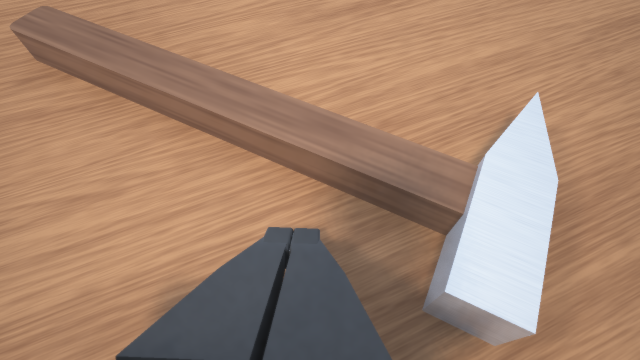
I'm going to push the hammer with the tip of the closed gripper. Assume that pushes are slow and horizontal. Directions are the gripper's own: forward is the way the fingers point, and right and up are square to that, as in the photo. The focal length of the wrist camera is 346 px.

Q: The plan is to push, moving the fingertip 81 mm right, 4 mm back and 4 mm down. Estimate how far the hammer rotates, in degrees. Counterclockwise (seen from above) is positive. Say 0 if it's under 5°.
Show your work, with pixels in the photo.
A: The push goes from [293, 236] to [521, 259].
In the photo, it goes mostly right.
The center of mass is at [449, 199].
The push's line passes below the center of mass.
Pushing right, below the center of mass, turns it counterclockwise.
Answer: 41
